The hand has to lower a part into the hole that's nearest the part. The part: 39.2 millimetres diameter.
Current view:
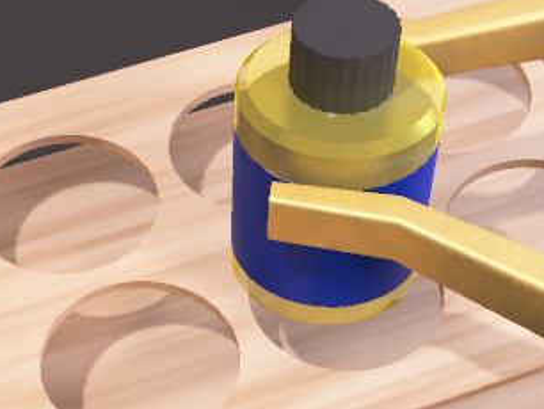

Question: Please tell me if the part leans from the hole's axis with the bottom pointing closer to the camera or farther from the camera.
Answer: Closer
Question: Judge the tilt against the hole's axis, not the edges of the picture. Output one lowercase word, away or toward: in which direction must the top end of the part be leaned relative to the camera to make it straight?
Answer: toward
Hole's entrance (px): (345, 291)
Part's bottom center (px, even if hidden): (323, 262)
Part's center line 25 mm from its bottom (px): (332, 170)
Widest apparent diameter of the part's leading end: 167 px
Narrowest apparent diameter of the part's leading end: 117 px
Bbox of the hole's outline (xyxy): [248, 218, 443, 370]
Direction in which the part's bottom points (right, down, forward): [0.00, 0.60, 0.80]
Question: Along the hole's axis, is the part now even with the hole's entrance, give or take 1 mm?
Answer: No
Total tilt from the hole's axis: 5°
